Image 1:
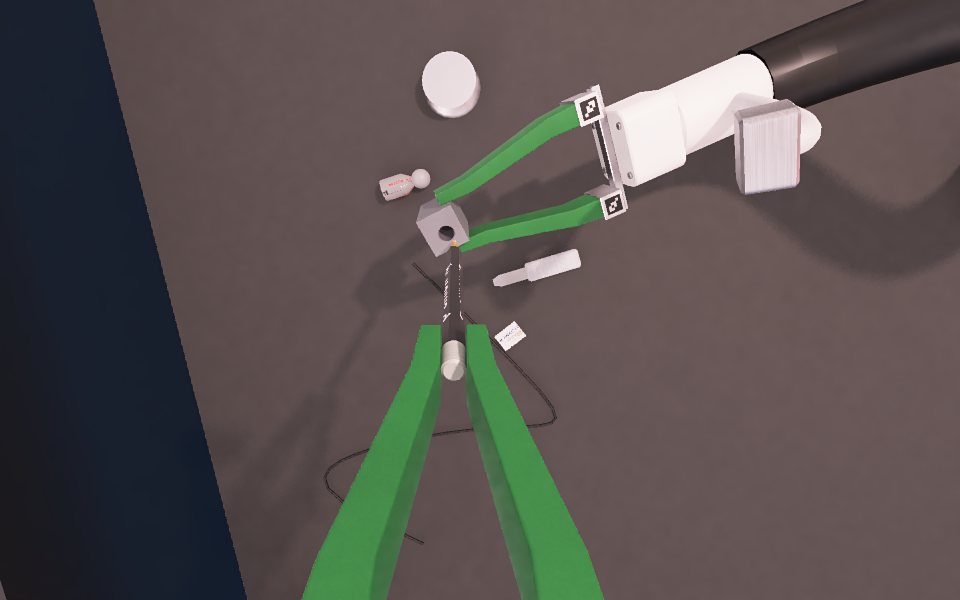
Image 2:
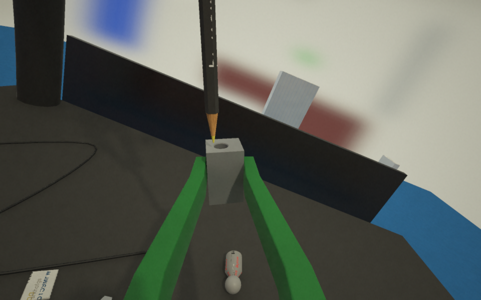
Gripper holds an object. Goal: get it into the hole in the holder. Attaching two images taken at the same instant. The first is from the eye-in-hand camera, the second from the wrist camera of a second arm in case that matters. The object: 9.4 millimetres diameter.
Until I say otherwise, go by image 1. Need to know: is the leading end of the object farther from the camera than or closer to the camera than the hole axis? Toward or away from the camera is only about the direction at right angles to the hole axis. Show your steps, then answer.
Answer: Image 1: leading end at (454, 240), hole at (446, 233)
Image 2: leading end at (213, 142), hole at (220, 145)
Let g be the gap along the axis, d the offset away from image 1's camera, and s the offset to the right in image 1
s ≈ 5.5 mm
In image 1 it looks 4.2 mm out along the axis: 0.3 g + 0.95 d - 0.03 s = 4.2
In image 2 it looks 2.4 mm out along the axis: 0.92 g + 0.17 d - 0.35 s = 2.4
Solving: g = 4.1 mm, d = 3.3 mm
Answer: Farther
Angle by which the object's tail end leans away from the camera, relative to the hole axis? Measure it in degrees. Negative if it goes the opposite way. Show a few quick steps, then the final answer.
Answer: Leading end at (454, 240)
50 mm back along its center line: (454, 269)
If it were straight, that would be at (454, 269)
The difference has a component of 0.0 px closer to the camera
At about 1.65 px/mm, that's 0.0 / 1.65 = 0.0 mm
Its tail end leans asin(0.0 / 50) = 0° that way
Answer: 0
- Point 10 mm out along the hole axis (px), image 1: (446, 238)
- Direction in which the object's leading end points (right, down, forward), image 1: [-0.05, -0.44, 0.90]
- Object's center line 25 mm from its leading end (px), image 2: (211, 109)
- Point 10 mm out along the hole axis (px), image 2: (220, 133)
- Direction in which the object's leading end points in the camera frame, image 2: [-0.01, 0.91, 0.41]
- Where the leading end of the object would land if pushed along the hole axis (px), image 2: (213, 147)
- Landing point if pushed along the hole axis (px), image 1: (454, 238)
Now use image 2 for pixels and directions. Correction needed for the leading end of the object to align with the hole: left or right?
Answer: Right
